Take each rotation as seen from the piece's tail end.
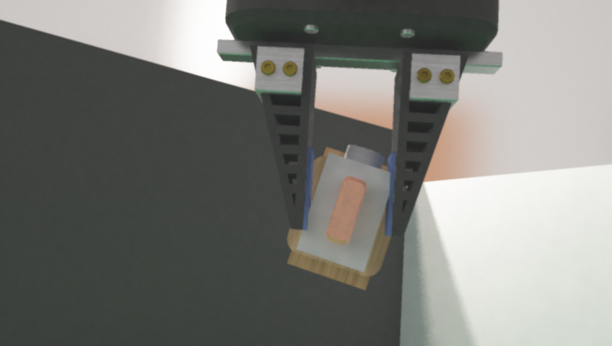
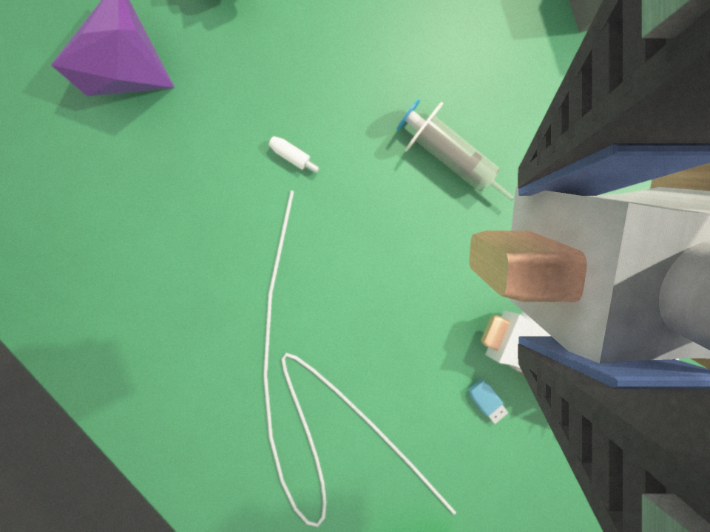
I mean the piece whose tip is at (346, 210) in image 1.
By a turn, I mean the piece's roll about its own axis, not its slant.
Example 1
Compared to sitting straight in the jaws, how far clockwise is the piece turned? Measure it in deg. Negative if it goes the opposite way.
-15
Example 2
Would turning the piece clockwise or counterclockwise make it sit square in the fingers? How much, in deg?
Clockwise, 15°
